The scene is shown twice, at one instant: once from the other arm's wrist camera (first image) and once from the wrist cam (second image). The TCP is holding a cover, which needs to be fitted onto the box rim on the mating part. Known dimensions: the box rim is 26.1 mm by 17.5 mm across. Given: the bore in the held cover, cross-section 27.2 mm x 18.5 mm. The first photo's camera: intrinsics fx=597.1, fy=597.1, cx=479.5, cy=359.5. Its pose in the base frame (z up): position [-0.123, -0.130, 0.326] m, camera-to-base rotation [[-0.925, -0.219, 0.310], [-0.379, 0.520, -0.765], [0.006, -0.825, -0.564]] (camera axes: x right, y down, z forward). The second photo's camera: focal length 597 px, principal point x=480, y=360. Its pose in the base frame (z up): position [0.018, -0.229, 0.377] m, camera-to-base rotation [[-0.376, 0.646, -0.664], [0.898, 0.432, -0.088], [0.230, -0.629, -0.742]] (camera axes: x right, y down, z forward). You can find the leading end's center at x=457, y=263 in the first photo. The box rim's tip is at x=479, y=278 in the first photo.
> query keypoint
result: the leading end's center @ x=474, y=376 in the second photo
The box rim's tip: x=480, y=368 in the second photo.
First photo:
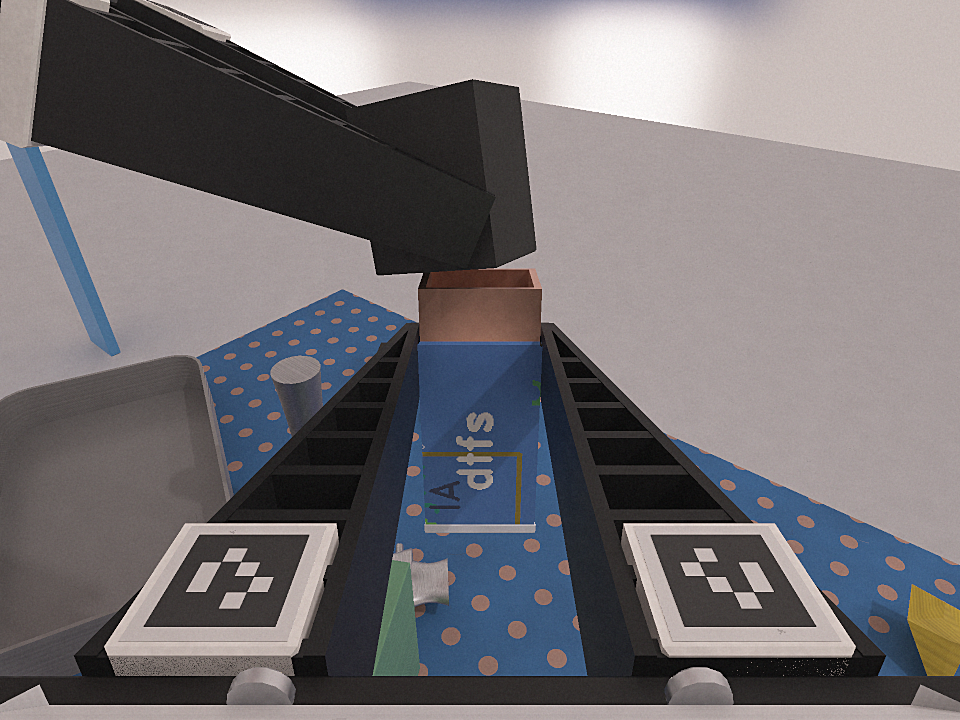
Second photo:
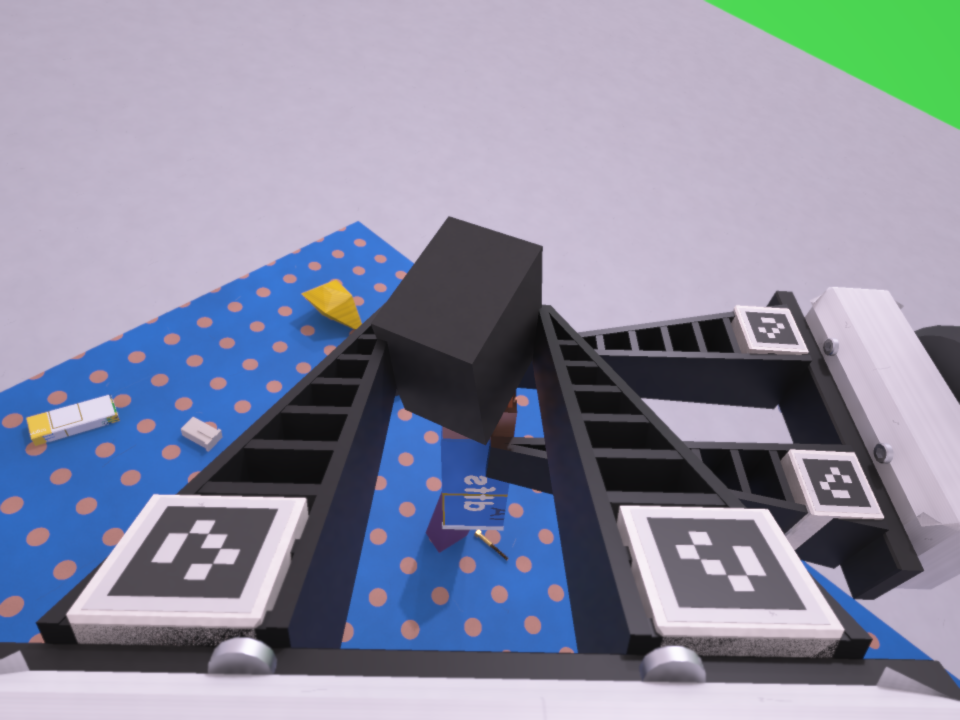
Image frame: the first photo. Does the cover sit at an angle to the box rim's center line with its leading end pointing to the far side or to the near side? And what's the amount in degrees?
Near side, 7°
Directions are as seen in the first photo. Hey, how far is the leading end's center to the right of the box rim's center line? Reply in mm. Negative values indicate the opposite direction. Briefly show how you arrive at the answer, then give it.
Leading end at x=457, y=263, box rim at x=479, y=278
Gap along the axis ≈ 3.0 mm
Pushed straight on, it lands at x=457, y=276
Its miss has a component of 22.1 px left
Scale that way ≈ 4.46 px/mm
Offset = 22.1 / 4.46 = 5.0 mm
Final answer: -5.0
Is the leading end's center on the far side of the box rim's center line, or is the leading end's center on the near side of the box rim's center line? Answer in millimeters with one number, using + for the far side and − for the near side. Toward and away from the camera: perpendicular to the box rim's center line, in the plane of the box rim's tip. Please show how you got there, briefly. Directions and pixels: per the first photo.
The first photo: leading end at x=457, y=263, box rim at x=479, y=278
The second photo: leading end at x=474, y=376, box rim at x=480, y=368
Let g be the gap along the axis, d the offset away from the first photo's camera, and s the offset to the right in the first photo
s ≈ -4.9 mm
In the first photo it looks 3.2 mm out along the axis: 0.97 g + 0.26 d = 3.2
In the second photo it looks -1.2 mm across the axis (right is positive): -1.0 d - 0.05 s = -1.2
Solving: g = 2.9 mm, d = 1.4 mm
Final answer: +1.4
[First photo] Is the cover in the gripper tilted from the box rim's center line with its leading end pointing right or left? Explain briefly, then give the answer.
Leading end at x=457, y=263
30 mm back along its center line: x=436, y=120
If it were straight, that would be at x=455, y=118
The difference has a component of 19.4 px left
At about 4.85 px/mm, that's 19.4 / 4.85 = 4.0 mm
Its tail end leans asin(4.0 / 30) = 8° that way, so its leading end points right
Final answer: Right
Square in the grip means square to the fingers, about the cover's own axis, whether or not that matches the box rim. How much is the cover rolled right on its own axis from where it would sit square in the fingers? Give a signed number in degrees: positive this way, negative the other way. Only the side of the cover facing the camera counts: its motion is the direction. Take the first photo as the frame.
-27
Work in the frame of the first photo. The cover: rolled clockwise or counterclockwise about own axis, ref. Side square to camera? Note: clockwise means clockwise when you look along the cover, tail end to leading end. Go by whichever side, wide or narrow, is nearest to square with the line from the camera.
Clockwise
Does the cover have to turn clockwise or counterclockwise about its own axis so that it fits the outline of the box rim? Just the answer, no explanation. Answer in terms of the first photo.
Counterclockwise
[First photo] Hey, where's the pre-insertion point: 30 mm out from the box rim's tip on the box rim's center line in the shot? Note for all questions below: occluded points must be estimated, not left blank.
x=479, y=134
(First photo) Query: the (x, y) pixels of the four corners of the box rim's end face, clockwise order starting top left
x=424, y=268, x=535, y=268, x=542, y=289, x=417, y=289
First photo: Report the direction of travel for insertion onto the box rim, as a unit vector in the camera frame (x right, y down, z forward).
[0.00, 0.92, 0.39]
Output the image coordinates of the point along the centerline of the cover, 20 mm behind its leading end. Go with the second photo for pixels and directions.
x=466, y=327
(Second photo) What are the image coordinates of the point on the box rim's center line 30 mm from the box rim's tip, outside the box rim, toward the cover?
x=485, y=277
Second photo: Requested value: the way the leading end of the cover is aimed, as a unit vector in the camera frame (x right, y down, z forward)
[0.08, 0.53, 0.84]
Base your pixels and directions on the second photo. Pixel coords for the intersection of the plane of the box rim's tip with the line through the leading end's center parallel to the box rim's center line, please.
x=474, y=384
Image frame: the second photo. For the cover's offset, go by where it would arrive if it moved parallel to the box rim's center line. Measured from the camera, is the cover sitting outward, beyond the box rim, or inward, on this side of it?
Inward
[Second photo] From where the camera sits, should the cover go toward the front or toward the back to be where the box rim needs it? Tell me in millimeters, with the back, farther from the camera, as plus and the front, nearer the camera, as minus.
+5.0 mm
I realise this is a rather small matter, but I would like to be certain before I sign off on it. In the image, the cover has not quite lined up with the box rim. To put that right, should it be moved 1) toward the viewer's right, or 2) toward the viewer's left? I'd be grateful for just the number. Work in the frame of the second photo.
1
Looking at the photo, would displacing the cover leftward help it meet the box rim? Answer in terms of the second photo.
No
